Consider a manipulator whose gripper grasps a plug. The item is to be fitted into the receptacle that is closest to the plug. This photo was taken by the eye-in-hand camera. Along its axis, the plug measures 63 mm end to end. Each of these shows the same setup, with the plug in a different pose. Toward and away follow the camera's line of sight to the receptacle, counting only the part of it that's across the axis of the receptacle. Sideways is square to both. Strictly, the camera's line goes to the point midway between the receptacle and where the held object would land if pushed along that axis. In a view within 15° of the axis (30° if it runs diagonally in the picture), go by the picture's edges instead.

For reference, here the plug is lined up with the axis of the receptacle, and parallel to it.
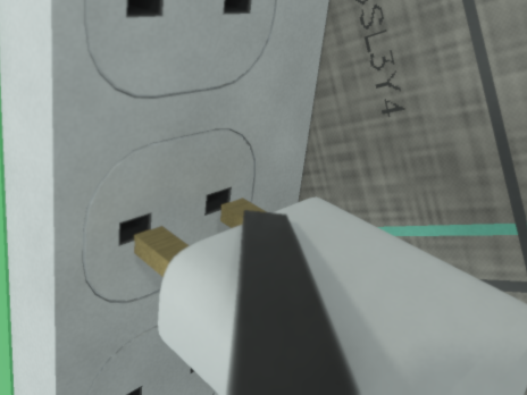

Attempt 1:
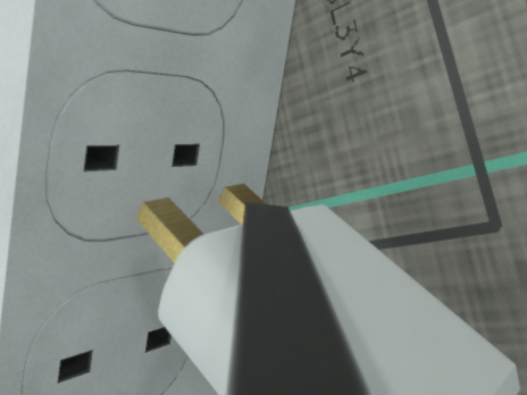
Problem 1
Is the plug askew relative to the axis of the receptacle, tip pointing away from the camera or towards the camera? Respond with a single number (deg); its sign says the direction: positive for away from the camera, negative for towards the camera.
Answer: -12
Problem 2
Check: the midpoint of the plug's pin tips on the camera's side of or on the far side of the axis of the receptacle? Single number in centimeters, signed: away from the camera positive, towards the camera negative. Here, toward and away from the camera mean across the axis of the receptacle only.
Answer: 0.5
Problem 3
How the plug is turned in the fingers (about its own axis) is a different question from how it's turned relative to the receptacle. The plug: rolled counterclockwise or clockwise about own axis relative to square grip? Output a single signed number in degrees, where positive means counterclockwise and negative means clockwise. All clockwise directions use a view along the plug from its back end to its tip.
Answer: -9
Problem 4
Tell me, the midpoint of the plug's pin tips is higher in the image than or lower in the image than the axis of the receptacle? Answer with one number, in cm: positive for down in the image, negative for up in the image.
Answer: 0.4
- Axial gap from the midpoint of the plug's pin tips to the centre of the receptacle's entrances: 1.3 cm

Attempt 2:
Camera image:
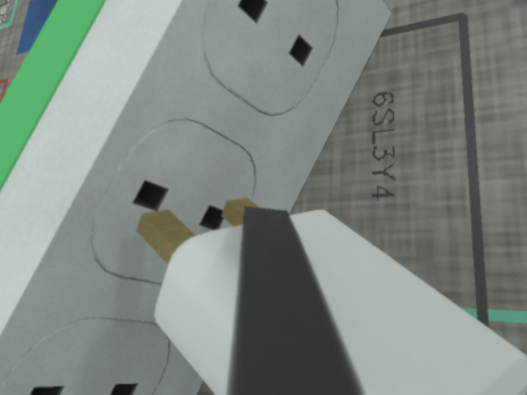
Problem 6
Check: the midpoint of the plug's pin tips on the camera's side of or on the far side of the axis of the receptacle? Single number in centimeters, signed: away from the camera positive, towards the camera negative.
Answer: -0.4
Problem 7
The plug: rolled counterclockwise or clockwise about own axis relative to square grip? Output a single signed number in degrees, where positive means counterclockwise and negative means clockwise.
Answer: -9
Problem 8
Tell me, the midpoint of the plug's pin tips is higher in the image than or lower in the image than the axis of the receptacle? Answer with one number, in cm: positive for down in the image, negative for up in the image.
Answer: -0.1
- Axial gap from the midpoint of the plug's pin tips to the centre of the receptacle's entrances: 0.6 cm
